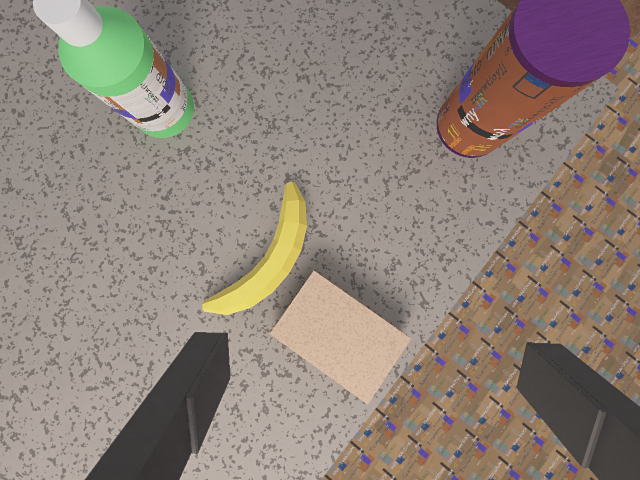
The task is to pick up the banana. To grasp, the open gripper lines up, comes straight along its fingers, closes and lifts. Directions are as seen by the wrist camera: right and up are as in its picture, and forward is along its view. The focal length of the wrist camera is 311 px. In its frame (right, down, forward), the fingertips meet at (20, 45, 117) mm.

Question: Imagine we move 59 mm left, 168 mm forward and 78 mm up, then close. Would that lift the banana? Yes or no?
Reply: Yes
